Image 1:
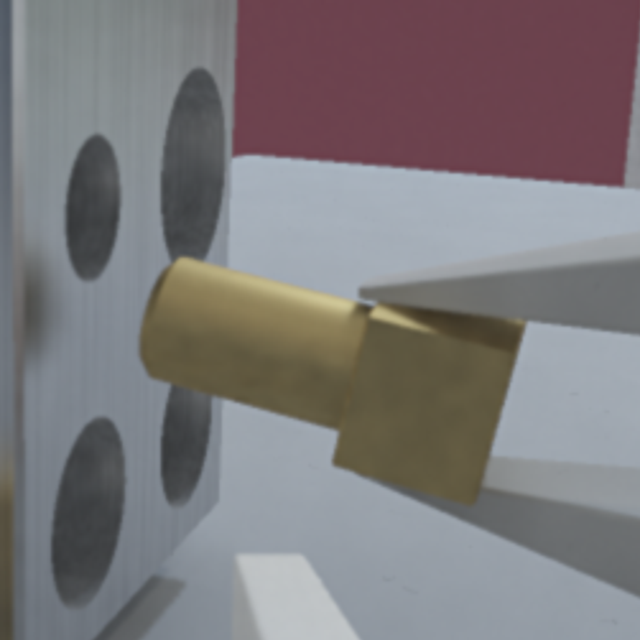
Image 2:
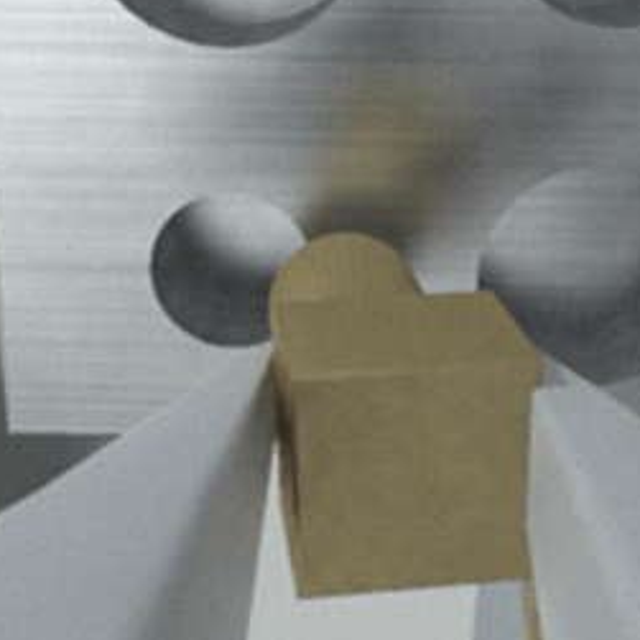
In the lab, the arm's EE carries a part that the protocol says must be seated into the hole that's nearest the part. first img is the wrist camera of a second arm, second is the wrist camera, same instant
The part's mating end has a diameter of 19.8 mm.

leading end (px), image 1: (156, 314)
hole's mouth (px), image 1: (94, 208)
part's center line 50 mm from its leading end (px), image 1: (474, 400)
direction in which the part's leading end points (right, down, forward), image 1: [-0.92, -0.26, 0.28]
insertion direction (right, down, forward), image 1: [-0.93, -0.11, 0.36]
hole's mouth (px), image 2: (231, 272)
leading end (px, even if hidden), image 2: (342, 300)
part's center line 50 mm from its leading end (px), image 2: (409, 464)
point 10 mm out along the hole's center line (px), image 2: (222, 296)
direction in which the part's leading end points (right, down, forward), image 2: [-0.14, -0.35, 0.93]
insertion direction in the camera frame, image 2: [0.03, -0.38, 0.92]
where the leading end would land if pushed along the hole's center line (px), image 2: (344, 274)
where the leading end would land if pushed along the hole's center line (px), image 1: (93, 308)

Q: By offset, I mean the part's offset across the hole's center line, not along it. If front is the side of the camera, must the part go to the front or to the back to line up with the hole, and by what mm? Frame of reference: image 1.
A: To the front, 3.3 mm.

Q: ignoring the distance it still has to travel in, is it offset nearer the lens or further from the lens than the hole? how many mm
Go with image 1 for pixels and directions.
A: further from the lens, 3.3 mm

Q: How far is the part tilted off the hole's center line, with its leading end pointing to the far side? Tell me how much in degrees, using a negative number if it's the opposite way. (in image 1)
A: -4

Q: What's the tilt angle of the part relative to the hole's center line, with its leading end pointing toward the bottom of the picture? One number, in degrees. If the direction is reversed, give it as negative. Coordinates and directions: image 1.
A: -9

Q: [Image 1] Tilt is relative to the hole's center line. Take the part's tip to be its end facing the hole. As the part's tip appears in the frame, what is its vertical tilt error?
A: Tip tilted up
